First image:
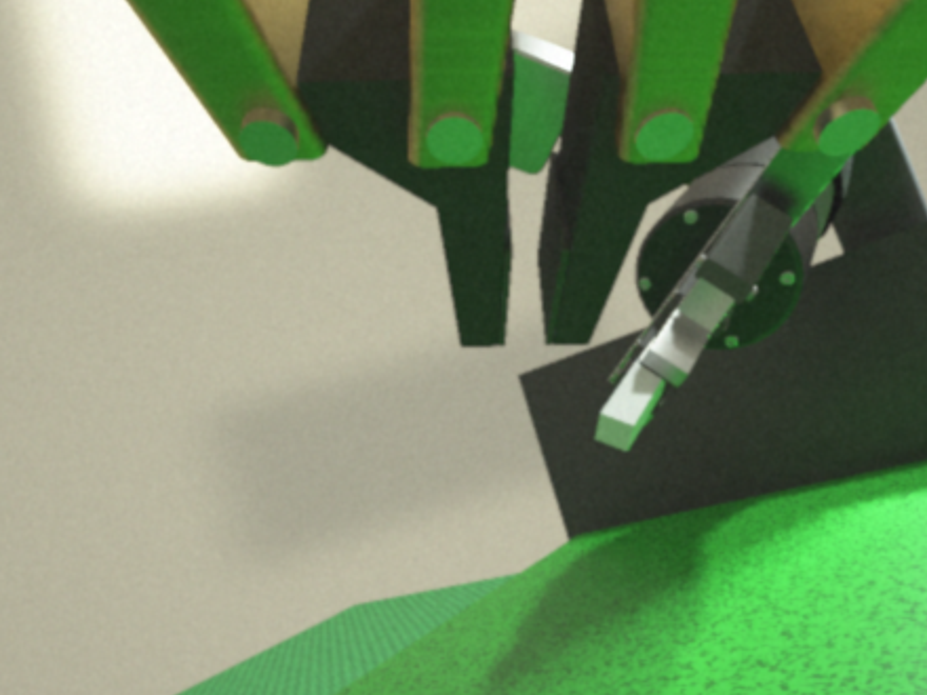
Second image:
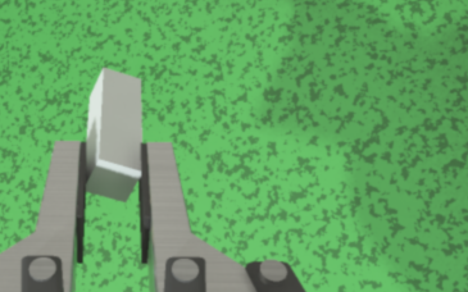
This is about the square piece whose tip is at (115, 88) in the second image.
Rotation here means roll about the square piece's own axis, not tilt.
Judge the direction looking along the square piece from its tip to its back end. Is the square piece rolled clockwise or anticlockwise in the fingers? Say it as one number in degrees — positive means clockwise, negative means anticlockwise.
-19.5
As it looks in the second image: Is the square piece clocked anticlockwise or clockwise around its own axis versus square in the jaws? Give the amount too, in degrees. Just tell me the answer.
clockwise, 19.5 deg
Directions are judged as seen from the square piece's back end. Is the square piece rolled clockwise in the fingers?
yes
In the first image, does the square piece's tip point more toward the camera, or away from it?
toward
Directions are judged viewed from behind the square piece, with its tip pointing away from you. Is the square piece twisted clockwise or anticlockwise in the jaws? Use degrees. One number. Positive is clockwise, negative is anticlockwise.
+19.5
